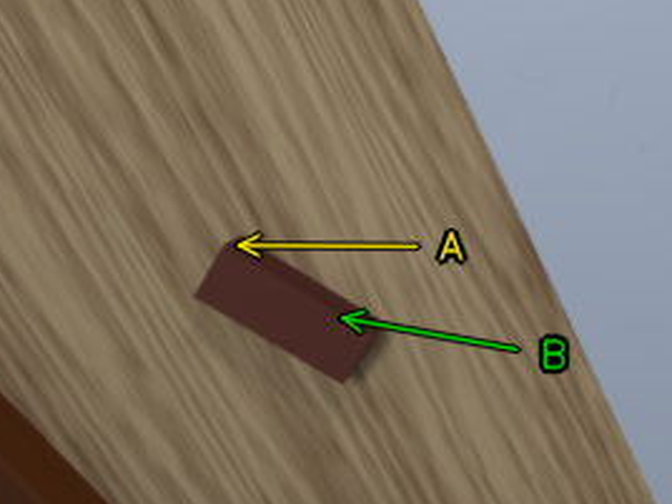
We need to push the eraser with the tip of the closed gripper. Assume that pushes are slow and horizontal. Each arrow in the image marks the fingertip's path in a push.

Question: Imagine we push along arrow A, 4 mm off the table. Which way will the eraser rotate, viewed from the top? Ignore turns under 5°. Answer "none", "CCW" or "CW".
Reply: CCW
